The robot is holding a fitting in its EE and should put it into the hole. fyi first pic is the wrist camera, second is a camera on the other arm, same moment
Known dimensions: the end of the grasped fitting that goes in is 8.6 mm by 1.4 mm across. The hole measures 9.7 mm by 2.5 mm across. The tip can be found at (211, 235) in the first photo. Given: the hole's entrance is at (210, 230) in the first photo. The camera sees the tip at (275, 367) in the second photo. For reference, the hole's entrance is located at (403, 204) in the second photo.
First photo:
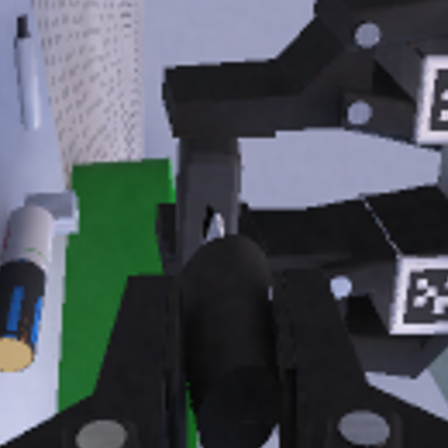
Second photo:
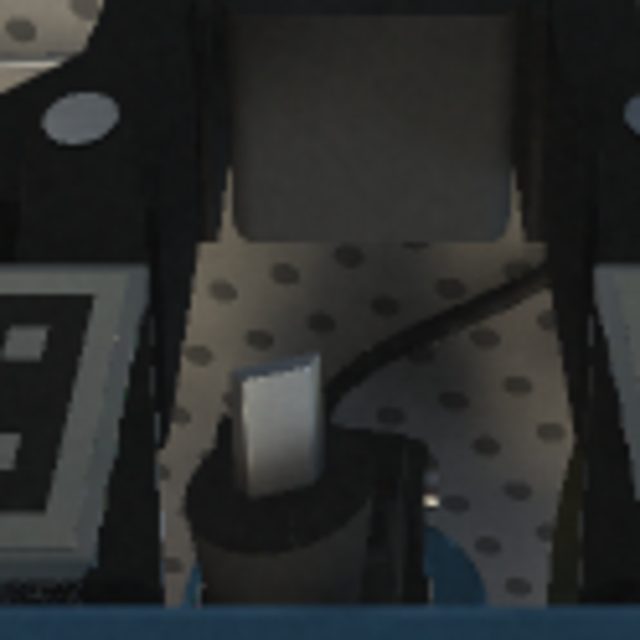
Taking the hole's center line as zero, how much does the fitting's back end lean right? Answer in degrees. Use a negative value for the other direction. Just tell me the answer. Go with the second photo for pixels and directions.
+0.4
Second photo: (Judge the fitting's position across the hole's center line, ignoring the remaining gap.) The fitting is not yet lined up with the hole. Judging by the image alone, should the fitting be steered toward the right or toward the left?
Toward the right
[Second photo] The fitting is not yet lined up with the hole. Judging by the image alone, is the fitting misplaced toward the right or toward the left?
Toward the left
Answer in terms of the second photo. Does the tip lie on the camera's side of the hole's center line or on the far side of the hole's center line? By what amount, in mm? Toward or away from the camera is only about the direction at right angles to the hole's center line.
1.6 mm to the far side
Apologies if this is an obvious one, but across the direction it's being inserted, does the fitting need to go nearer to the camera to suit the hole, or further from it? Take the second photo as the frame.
nearer
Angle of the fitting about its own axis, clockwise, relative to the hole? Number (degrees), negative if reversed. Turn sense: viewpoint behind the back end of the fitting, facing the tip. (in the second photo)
+12.9
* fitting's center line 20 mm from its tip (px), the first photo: (223, 312)
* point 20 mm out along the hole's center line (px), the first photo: (214, 293)
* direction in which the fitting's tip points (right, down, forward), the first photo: [-0.07, -0.28, 0.96]
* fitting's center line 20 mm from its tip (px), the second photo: (282, 516)
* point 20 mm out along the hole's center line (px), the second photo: (401, 363)
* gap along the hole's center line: 22.3 mm
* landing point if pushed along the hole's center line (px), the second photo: (268, 192)
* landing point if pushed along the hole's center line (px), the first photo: (207, 170)
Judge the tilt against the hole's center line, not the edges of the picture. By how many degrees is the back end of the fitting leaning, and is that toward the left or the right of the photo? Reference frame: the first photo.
2.5°, toward the right.
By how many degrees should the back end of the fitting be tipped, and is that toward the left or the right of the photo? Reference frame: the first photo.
2.5°, toward the left.
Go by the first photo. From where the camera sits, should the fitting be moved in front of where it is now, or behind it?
behind
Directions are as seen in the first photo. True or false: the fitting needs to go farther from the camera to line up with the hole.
True
